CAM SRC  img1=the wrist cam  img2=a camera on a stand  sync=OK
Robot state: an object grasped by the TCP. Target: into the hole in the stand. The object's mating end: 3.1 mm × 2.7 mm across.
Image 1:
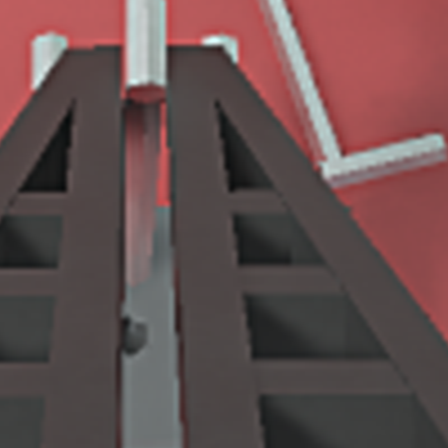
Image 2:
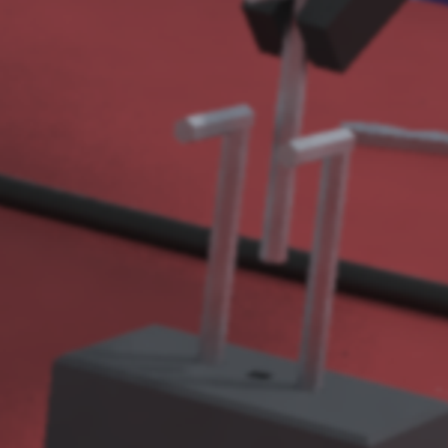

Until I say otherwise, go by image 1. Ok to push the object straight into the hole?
Yes. It's lined up and straight, so push it straight in.
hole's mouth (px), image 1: (129, 334)
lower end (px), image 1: (132, 269)
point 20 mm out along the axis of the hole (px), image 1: (134, 237)
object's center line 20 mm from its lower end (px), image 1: (140, 159)
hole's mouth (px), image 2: (258, 374)
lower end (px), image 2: (272, 260)
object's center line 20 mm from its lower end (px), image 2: (291, 95)
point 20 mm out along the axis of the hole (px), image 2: (278, 211)
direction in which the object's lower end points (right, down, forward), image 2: [-0.13, 0.98, 0.16]
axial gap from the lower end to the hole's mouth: 14 mm
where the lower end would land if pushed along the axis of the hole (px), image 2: (259, 374)
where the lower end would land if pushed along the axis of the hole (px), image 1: (129, 335)
